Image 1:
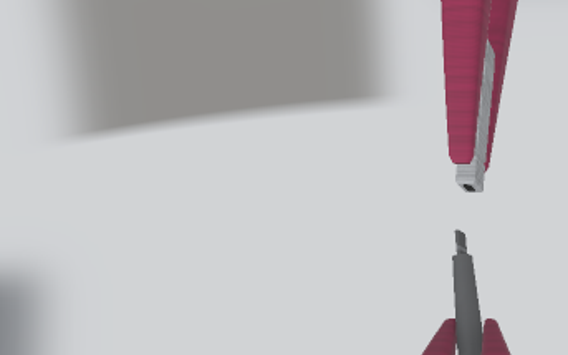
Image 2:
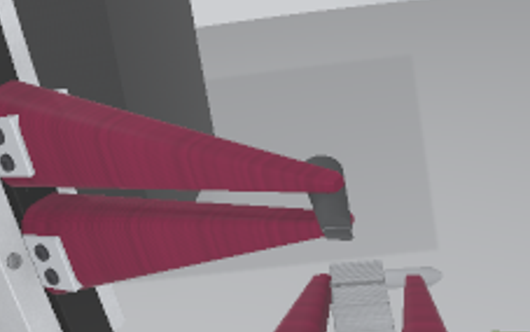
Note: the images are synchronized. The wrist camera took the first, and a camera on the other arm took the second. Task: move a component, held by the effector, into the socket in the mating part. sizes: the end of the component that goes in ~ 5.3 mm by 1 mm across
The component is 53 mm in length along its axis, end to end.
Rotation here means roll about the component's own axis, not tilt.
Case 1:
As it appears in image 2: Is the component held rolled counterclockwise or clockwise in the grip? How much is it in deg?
17° clockwise
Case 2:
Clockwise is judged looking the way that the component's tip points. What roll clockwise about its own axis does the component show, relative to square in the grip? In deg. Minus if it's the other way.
-17
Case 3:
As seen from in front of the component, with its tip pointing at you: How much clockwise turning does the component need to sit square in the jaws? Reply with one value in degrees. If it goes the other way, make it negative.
-17
